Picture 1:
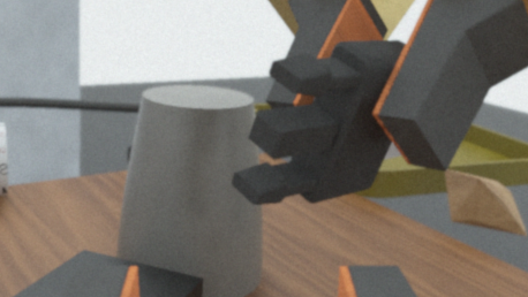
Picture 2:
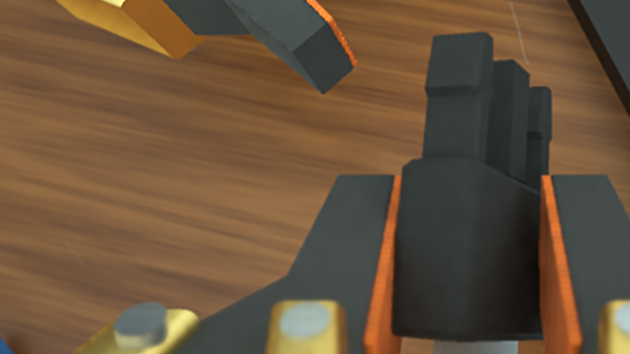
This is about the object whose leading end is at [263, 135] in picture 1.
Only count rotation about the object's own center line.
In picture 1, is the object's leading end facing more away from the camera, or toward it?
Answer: Toward

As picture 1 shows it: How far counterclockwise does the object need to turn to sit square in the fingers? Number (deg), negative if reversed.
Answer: 24

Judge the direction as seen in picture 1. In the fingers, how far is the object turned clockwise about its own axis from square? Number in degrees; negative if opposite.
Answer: 24

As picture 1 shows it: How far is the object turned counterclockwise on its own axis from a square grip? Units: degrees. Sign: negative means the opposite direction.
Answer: -24
